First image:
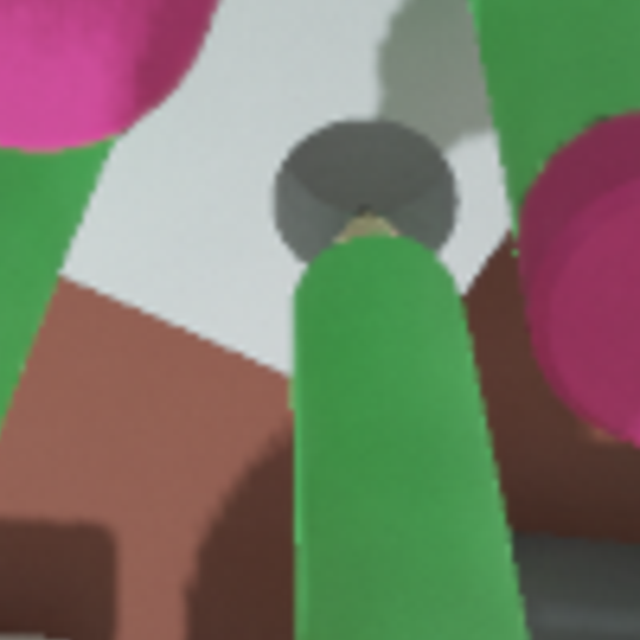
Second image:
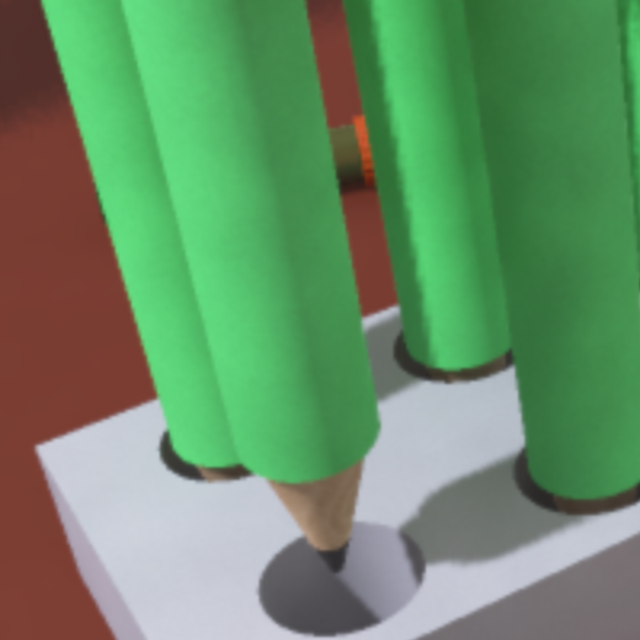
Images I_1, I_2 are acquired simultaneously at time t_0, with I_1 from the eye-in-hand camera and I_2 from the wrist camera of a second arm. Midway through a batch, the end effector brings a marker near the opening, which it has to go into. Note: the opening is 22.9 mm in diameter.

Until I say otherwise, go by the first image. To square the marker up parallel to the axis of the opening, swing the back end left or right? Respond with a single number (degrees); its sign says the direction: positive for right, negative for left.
-3

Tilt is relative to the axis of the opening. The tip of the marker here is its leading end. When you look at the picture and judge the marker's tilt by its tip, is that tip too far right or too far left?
The tip is too far left.

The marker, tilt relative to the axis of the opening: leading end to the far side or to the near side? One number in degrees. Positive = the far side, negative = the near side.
-2

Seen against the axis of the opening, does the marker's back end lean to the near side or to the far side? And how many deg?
2° to the far side

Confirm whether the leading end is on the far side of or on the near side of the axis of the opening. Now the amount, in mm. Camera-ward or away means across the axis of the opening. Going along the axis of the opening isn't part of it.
0.5 mm to the far side

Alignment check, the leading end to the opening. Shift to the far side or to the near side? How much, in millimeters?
0.5 mm to the near side
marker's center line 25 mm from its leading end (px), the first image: (376, 312)
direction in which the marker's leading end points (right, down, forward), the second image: [0.06, 0.77, 0.63]
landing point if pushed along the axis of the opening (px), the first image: (365, 207)
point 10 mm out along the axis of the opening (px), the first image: (364, 236)
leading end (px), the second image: (337, 567)
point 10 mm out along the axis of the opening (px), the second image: (328, 521)
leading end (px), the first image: (365, 213)
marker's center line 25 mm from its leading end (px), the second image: (306, 428)
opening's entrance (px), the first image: (365, 203)
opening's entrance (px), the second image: (341, 577)
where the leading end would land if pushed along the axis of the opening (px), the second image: (339, 579)

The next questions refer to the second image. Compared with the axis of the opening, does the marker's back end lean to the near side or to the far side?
near side

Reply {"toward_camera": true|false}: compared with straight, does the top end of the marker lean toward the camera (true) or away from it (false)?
{"toward_camera": true}
